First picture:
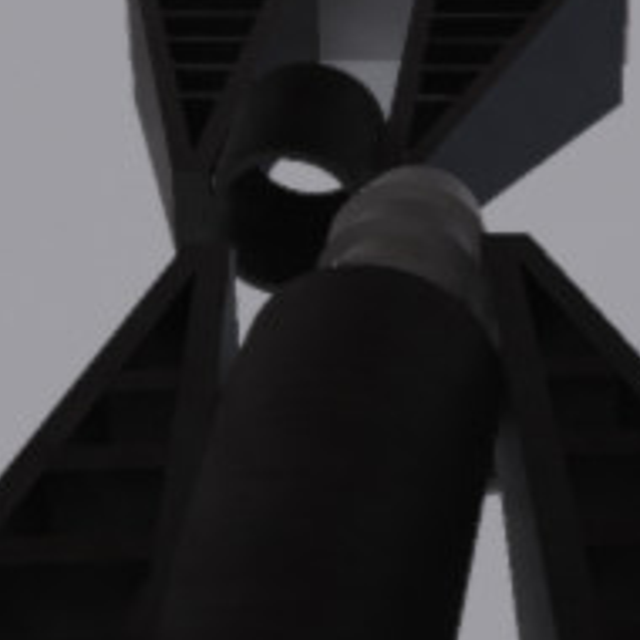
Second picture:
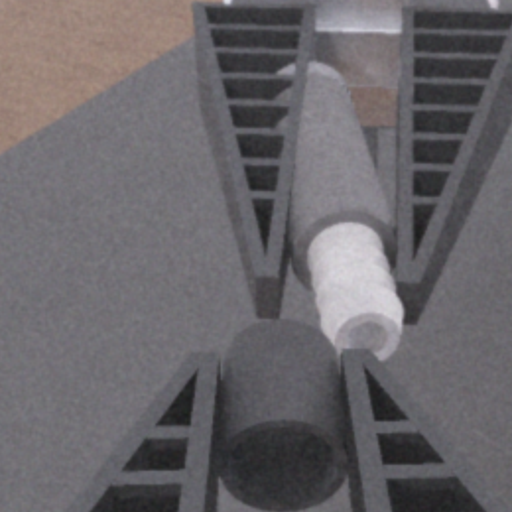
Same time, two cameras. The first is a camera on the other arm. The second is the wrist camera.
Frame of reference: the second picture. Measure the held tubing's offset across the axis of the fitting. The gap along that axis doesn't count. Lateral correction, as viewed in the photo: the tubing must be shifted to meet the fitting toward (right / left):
Right

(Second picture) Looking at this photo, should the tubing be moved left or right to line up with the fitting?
It should be moved right.

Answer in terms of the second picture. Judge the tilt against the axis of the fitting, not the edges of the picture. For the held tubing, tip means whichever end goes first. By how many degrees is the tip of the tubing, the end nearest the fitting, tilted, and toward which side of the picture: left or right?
4.8° to the right

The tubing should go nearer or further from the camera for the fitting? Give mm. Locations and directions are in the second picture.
Further, 16.4 mm.
